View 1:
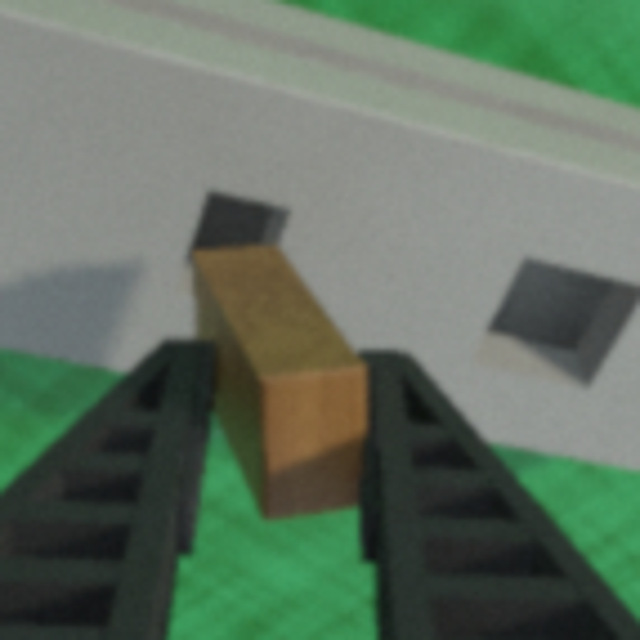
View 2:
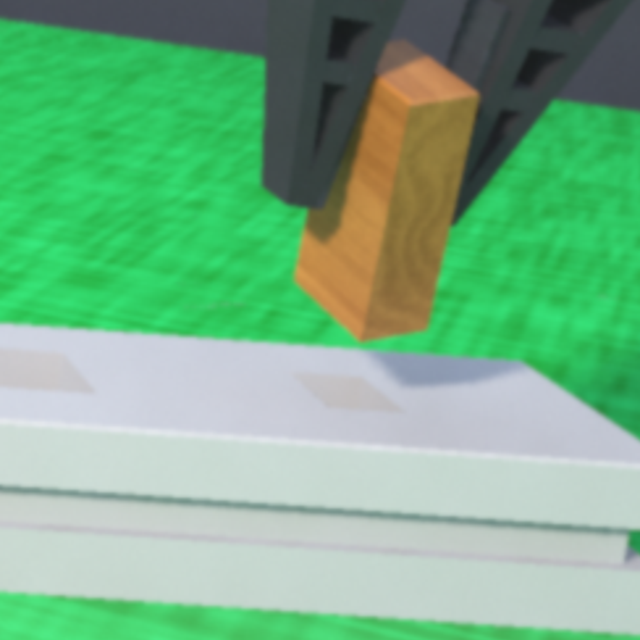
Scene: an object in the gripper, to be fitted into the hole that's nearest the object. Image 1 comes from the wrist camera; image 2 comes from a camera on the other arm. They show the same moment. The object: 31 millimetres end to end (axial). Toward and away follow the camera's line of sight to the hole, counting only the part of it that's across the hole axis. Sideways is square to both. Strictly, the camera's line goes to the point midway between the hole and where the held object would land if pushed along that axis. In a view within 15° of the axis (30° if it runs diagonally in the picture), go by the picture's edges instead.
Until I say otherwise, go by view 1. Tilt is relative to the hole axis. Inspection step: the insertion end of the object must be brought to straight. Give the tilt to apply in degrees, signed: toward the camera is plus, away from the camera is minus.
15.3°

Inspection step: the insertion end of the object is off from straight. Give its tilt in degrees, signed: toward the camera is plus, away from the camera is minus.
-15.3°

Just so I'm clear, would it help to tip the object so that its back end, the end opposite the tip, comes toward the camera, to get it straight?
No

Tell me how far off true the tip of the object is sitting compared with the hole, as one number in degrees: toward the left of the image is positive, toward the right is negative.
10.4°

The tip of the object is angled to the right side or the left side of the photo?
It is angled to the left side.

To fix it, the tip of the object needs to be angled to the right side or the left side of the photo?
It needs to be angled to the right side.

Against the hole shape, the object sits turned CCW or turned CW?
CCW
